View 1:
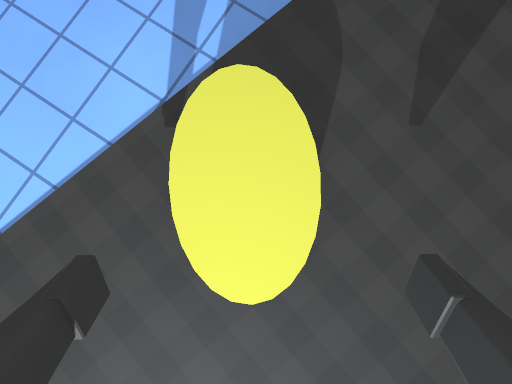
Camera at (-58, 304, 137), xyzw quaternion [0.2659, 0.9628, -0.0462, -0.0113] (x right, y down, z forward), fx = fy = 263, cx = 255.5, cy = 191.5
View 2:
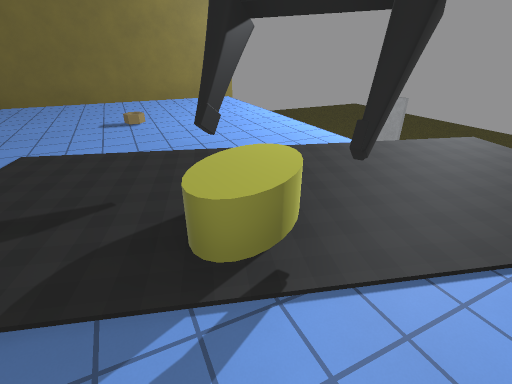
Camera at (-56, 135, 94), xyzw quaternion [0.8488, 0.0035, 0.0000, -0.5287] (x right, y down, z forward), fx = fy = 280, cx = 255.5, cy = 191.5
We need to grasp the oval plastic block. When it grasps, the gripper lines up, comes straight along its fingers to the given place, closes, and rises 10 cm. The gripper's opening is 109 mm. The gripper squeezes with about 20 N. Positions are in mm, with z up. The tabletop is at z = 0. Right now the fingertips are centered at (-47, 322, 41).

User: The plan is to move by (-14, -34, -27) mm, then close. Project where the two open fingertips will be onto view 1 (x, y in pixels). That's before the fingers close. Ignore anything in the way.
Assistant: (130, 182) and (360, 182)

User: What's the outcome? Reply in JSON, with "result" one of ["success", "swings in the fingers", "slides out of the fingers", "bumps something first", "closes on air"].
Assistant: {"result": "success"}
